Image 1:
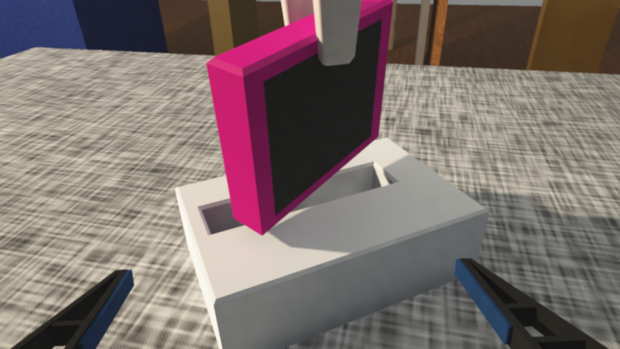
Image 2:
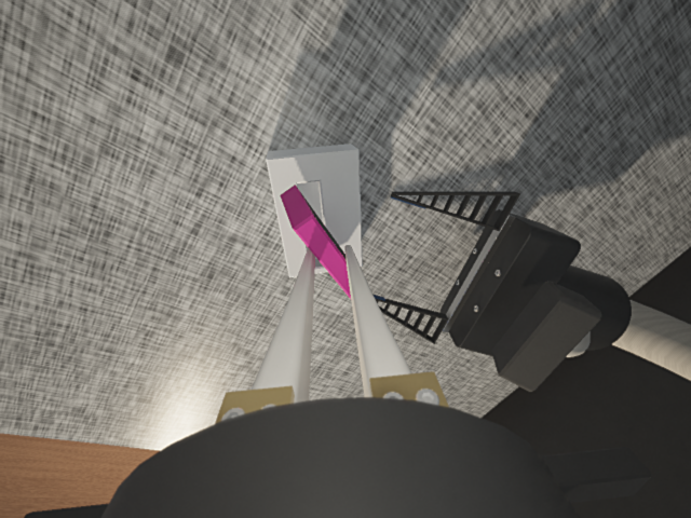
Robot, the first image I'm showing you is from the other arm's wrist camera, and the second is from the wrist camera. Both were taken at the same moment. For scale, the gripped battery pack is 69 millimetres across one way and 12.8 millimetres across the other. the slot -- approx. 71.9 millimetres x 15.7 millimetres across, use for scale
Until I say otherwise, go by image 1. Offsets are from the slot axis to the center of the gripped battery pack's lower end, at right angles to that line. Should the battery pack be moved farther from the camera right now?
No

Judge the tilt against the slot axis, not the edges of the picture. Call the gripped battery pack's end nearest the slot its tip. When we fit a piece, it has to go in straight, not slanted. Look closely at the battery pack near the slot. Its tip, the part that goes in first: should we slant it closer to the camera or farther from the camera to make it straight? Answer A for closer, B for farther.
A

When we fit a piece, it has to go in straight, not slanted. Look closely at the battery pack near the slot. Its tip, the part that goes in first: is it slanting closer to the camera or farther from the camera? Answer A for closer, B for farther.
B

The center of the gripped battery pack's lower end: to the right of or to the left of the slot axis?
right

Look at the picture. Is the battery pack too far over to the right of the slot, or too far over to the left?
right

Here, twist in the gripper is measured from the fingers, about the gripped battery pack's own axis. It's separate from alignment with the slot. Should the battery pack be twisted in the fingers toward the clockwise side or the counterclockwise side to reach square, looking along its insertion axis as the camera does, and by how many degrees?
the clockwise side, 27 degrees

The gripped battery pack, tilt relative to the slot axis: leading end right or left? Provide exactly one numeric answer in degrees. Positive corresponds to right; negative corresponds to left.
0

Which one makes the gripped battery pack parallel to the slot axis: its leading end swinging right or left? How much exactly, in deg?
0 deg

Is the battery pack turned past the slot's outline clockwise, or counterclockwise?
counterclockwise

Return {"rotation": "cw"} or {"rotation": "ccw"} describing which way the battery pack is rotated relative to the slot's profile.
{"rotation": "ccw"}
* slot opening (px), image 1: [301, 193]
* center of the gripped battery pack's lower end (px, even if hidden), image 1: [314, 175]
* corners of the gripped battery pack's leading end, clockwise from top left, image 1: [239, 220], [353, 131], [373, 139], [262, 234]
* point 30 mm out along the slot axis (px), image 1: [299, 119]
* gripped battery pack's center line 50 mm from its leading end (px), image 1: [313, 43]
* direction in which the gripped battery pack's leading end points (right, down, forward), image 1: [0.01, 0.78, 0.63]
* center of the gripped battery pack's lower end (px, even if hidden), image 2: [314, 225]
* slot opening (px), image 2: [314, 228]
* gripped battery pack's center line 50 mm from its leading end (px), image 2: [333, 260]
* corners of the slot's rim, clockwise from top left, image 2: [297, 183], [319, 181], [328, 266], [310, 268]
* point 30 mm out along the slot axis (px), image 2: [318, 246]
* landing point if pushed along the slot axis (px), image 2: [313, 222]
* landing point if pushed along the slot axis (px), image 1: [314, 190]
